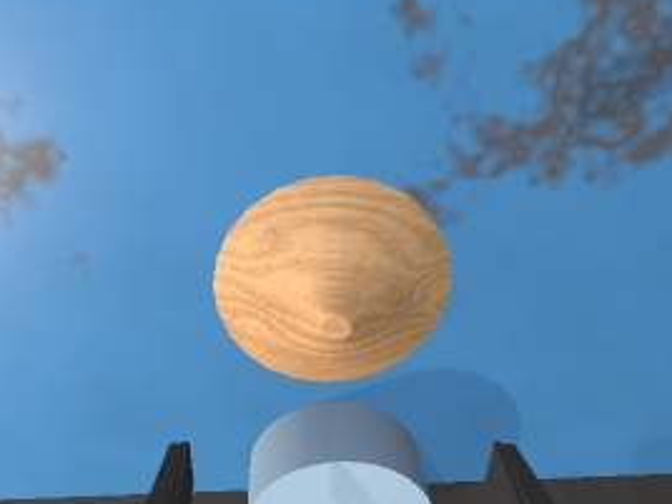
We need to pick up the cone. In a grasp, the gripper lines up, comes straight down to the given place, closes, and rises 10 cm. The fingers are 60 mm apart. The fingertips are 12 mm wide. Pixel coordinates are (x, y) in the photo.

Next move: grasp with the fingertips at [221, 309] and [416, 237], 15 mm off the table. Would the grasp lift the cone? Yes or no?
No
